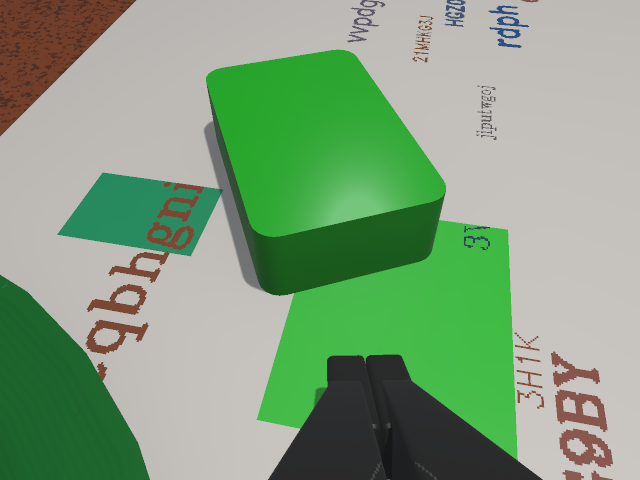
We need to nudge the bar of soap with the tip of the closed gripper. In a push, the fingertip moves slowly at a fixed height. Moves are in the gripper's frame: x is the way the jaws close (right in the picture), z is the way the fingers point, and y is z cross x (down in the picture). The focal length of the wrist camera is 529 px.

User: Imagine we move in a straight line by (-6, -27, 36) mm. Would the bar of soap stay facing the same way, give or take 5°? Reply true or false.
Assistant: true

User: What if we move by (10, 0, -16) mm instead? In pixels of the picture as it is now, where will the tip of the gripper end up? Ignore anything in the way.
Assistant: (430, 414)

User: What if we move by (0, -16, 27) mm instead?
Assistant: (354, 267)

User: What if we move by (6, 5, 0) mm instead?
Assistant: (391, 397)

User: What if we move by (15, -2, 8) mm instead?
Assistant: (426, 349)
